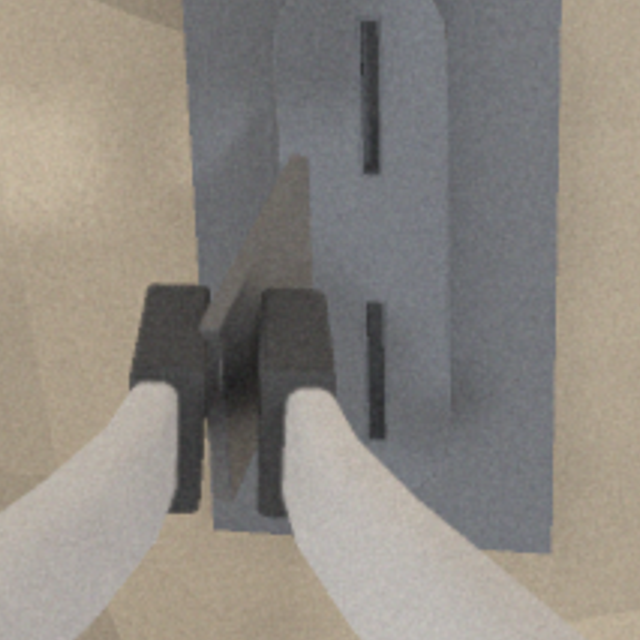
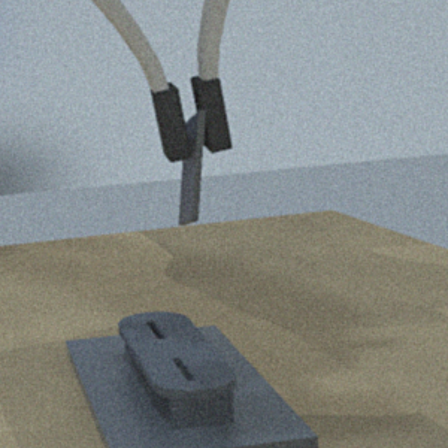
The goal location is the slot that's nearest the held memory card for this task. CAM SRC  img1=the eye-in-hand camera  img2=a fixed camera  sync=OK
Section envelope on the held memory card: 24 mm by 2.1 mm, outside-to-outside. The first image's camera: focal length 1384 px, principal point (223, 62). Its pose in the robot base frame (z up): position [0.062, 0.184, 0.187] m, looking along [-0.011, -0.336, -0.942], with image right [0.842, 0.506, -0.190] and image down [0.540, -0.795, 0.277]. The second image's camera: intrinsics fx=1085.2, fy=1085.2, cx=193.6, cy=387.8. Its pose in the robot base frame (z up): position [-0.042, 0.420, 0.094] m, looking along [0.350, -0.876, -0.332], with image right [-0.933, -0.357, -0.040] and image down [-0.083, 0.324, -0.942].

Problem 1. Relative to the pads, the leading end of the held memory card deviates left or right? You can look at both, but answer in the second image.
Left
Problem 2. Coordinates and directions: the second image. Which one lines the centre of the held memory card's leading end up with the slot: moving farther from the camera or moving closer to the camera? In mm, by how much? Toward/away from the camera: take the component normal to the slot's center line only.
Closer, 4.0 mm
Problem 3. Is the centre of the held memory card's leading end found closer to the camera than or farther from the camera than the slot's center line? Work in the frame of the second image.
Farther
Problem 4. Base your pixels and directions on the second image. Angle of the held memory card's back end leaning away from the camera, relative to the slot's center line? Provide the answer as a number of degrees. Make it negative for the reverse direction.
14.7
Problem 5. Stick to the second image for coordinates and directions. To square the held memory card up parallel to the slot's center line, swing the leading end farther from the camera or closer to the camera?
Farther
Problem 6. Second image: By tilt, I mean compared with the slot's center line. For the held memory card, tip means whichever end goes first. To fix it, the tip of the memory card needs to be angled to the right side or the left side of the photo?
It needs to be angled to the right side.
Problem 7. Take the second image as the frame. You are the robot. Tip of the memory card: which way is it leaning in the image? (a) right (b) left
b
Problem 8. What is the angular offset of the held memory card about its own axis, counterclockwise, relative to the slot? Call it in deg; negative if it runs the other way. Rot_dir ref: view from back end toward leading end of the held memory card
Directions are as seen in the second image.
-3.0
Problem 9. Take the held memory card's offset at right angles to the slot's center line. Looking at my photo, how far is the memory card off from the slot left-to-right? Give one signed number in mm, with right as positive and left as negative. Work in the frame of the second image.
+3.4 mm
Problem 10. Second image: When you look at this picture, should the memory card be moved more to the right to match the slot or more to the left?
left
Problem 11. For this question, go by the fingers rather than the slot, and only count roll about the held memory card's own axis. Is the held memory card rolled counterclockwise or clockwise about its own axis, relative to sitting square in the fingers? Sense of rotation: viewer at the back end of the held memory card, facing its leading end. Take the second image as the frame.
Counterclockwise
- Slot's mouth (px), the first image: (370, 100)
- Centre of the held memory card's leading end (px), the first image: (303, 236)
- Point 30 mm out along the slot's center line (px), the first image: (349, 170)
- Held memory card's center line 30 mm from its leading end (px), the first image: (222, 405)
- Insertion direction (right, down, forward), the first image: [0.19, -0.28, 0.94]
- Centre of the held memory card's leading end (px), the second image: (188, 223)
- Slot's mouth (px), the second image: (183, 367)
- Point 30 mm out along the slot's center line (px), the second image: (179, 273)
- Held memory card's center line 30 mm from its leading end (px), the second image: (194, 123)
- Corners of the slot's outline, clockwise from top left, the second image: (171, 356), (179, 355), (196, 379), (187, 379)
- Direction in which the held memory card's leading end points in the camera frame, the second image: [-0.07, 0.99, 0.08]
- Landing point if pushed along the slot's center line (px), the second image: (193, 363)
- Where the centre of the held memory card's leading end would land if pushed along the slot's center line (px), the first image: (343, 120)
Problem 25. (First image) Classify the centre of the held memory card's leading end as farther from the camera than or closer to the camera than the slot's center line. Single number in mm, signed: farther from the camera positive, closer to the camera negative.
4.4
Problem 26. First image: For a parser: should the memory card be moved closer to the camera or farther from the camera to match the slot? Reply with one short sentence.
It should be moved closer to the camera.
